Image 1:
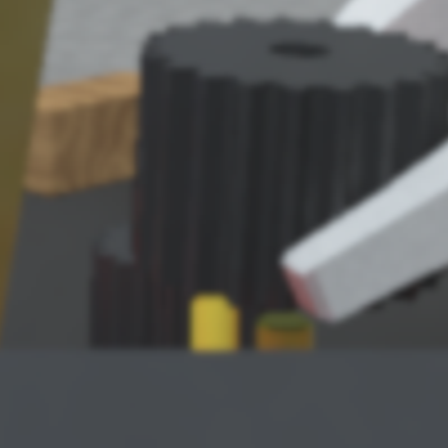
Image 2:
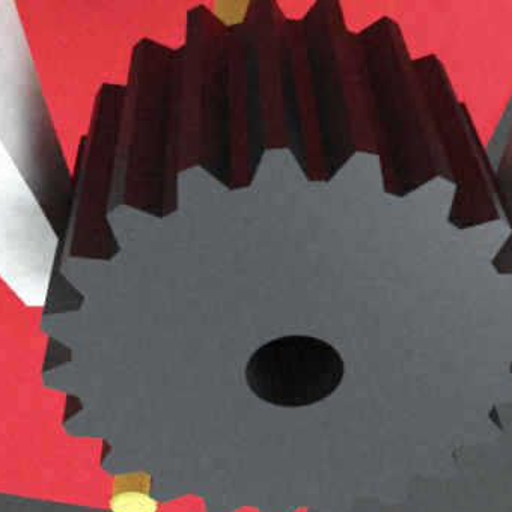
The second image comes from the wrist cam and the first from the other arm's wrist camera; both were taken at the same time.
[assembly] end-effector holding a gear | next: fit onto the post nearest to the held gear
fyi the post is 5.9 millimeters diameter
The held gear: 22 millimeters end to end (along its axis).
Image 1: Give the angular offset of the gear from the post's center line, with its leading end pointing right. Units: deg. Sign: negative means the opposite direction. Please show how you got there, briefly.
Leading end at (287, 259)
20 mm back along its center line: (298, 66)
If it were straight, that would be at (290, 64)
The difference has a component of 8.5 px right
At about 9.78 px/mm, that's 8.5 / 9.78 = 0.9 mm
Its tail end leans asin(0.9 / 20) = 3° that way, so its leading end points left
Answer: -3
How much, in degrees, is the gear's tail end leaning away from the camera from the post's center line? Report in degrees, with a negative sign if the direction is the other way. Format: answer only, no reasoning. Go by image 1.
-2
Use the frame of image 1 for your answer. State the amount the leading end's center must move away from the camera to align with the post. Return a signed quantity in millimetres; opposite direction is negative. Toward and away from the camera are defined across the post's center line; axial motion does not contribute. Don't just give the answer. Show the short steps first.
Image 1: leading end at (287, 259), post at (285, 319)
Image 2: leading end at (278, 190), post at (233, 126)
Let g be the gap along the axis, d the offset away from image 1's camera, and s the offset to the right in image 1
s ≈ 0.2 mm
In image 1 it looks 5.9 mm out along the axis: 0.95 g + 0.3 d = 5.9
In image 2 it looks 4.1 mm across the axis (right is positive): -0.95 d + 0.32 s = 4.1
Solving: g = 7.6 mm, d = -4.2 mm
Answer: 4.2
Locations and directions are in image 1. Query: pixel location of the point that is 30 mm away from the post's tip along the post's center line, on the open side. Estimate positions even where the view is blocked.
(288, 33)
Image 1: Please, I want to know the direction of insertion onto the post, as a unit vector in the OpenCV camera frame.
[-0.01, 1.00, 0.01]
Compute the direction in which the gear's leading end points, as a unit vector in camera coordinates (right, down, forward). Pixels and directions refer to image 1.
[-0.06, 1.00, 0.05]
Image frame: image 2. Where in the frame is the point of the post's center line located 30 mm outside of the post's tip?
(214, 369)
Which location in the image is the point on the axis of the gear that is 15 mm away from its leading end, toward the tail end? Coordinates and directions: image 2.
(288, 306)
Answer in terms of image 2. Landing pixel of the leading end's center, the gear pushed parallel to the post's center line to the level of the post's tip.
(278, 142)
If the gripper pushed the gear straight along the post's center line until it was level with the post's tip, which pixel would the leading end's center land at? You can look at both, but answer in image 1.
(286, 332)
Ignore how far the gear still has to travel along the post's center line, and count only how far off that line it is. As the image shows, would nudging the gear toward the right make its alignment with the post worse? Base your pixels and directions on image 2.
Yes
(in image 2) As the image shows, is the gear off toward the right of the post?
Yes
